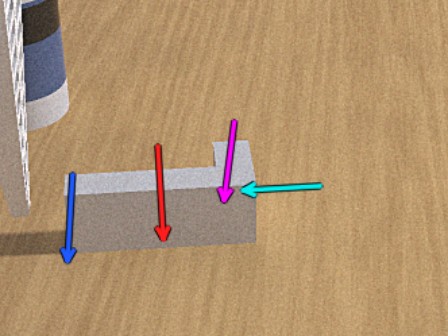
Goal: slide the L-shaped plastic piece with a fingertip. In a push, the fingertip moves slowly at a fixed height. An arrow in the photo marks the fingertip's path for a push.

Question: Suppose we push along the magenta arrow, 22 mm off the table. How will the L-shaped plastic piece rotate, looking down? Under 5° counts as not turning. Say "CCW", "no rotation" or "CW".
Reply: CW
